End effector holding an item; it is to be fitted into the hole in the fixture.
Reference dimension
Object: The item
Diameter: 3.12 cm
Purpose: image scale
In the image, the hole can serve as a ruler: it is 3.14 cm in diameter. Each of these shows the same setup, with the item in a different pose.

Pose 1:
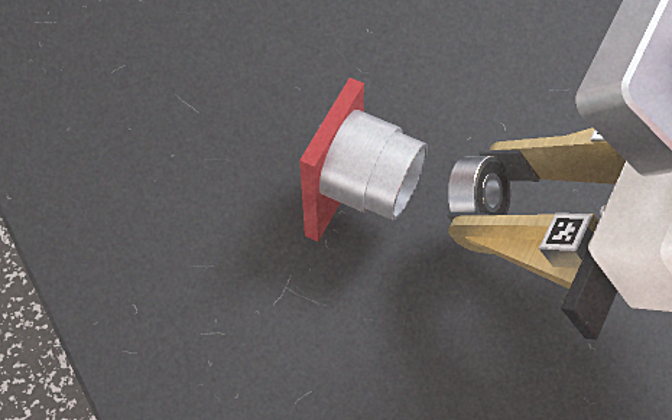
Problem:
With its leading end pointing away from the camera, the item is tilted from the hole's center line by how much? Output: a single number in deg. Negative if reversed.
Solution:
+26

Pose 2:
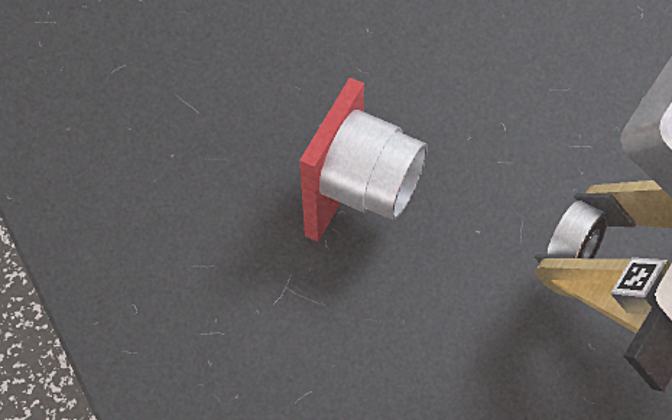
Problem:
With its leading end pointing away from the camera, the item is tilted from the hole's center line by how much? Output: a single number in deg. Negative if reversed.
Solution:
+12

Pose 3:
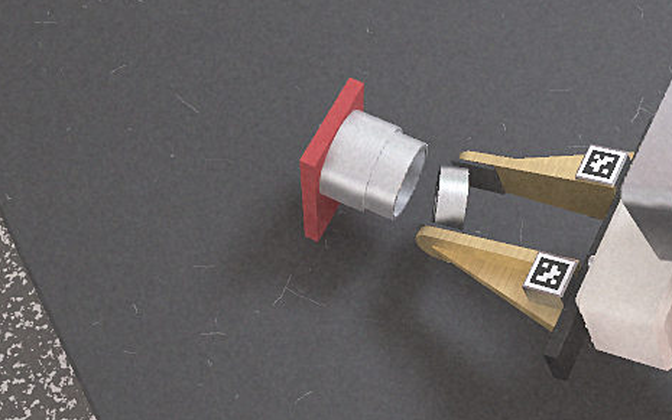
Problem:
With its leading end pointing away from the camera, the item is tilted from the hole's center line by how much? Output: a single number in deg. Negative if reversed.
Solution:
-12

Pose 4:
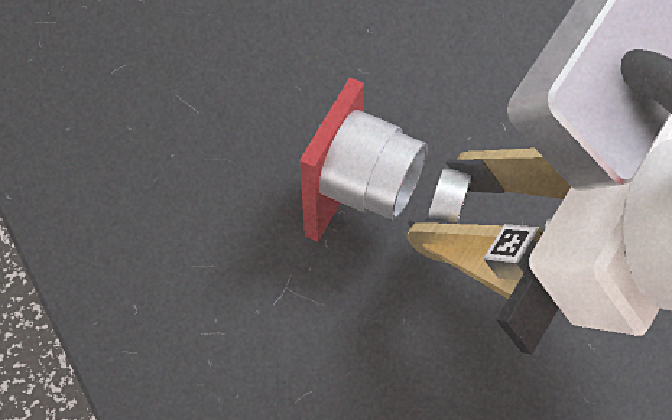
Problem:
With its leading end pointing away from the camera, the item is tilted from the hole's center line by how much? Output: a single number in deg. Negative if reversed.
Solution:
-6

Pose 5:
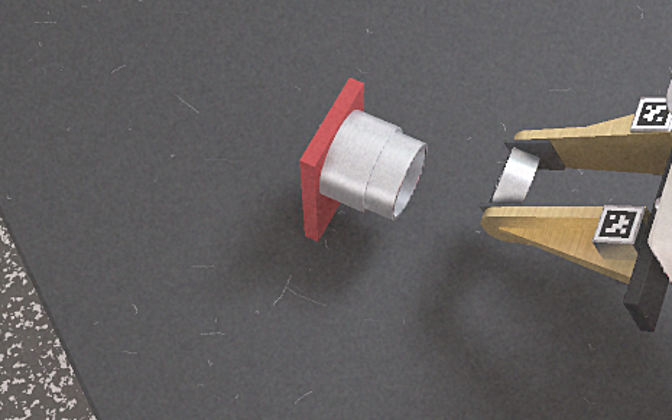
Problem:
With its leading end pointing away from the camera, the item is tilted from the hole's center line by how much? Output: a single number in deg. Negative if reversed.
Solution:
-8

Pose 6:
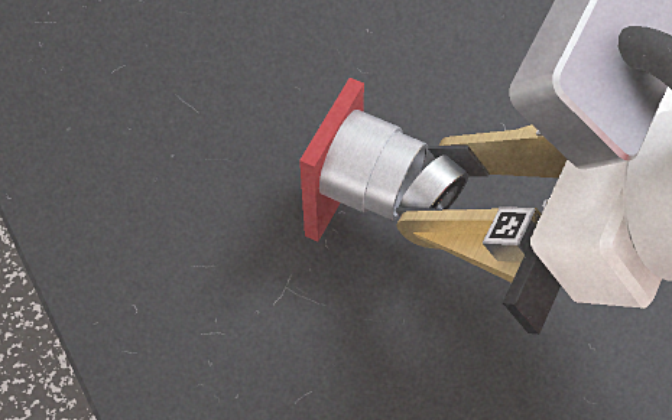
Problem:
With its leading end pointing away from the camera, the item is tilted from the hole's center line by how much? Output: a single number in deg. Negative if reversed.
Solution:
+4

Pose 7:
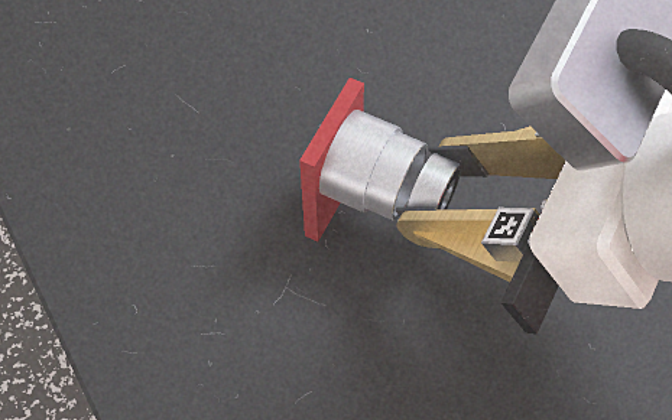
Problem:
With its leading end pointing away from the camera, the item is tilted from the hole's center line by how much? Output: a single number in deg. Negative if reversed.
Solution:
0

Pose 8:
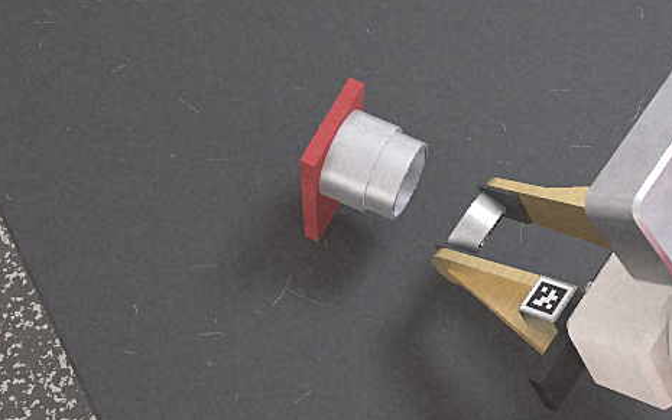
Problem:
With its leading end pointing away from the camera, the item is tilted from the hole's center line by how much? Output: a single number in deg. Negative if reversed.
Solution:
-4
